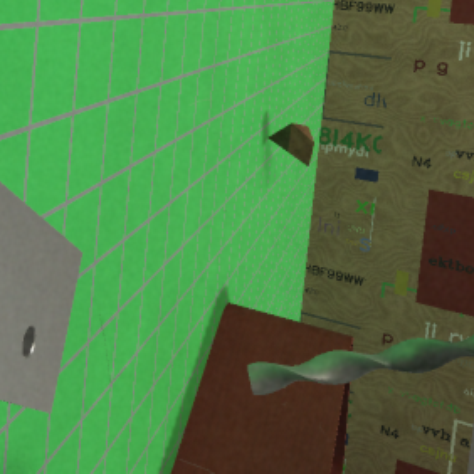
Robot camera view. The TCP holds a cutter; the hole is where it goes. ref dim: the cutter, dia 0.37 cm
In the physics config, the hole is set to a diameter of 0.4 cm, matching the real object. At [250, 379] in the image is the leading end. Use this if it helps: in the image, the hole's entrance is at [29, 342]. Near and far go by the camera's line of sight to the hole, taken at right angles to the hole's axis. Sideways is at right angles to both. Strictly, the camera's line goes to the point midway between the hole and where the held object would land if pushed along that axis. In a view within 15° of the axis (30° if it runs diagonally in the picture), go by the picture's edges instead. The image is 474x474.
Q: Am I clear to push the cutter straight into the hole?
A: No. Swing the cutter's back end 19.2° down in the image, pivoting on its leading end. Shift the cutter 1.3 mm down in the image. Then slide it straight in.
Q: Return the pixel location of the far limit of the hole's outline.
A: [34, 343]
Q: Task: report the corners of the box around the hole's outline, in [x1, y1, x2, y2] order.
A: [23, 326, 35, 357]
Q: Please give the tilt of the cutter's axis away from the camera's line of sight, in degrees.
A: 82.1
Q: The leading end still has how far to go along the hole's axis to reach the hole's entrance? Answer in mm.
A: 29.9 mm
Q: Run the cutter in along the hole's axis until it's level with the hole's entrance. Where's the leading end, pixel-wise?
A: [31, 332]
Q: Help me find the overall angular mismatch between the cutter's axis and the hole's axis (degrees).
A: 19.3
